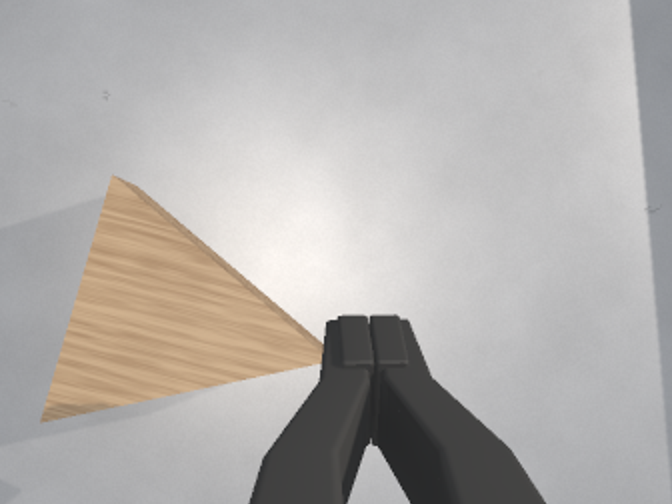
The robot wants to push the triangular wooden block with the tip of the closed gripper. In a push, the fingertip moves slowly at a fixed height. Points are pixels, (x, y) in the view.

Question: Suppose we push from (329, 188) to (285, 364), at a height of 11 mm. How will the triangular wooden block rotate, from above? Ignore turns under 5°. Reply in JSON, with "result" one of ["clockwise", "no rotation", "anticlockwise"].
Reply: {"result": "clockwise"}
